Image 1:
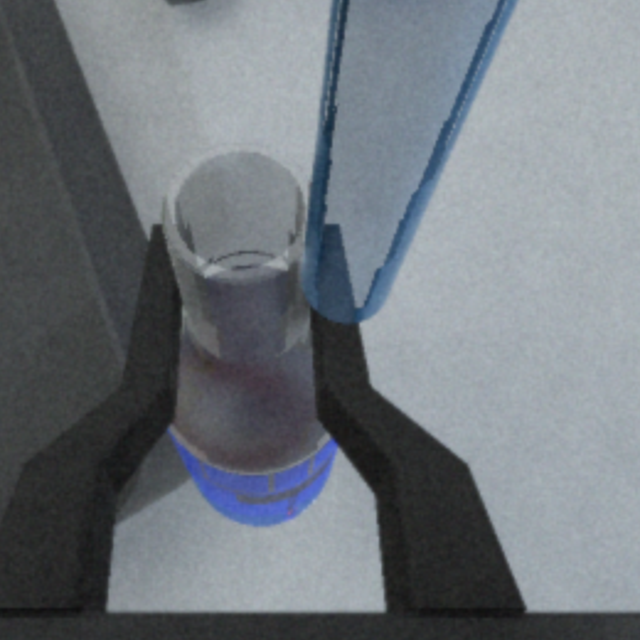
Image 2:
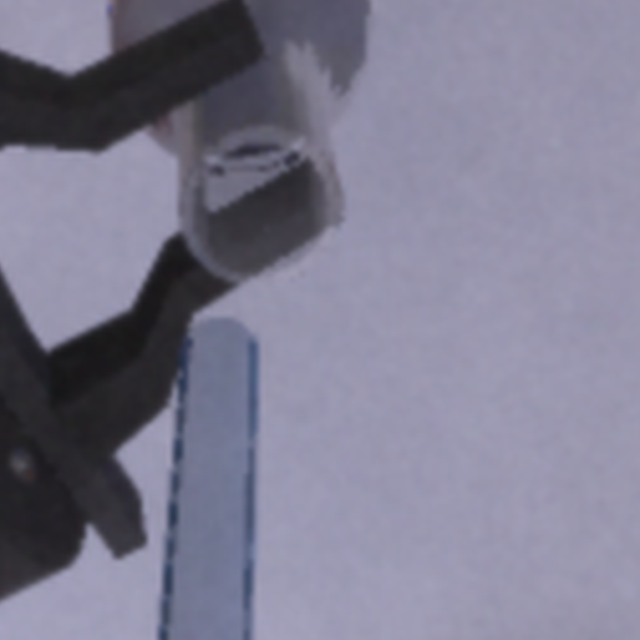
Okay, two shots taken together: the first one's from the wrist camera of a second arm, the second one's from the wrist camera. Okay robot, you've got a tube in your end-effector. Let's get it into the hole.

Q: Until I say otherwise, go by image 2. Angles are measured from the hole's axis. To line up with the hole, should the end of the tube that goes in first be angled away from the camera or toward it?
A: away
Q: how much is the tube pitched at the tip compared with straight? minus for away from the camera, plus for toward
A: +2.0°
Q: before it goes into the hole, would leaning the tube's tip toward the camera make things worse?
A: yes
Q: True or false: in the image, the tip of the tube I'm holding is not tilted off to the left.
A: True
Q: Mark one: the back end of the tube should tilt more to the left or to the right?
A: right
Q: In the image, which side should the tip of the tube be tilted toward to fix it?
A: Left
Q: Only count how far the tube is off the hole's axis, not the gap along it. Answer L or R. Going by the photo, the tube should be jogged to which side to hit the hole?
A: R
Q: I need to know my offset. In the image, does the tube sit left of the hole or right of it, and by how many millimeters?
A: Left of it, 6.4 mm
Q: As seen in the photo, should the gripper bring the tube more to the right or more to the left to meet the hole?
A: It should bring it more to the right.
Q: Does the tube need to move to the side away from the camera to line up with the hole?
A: No
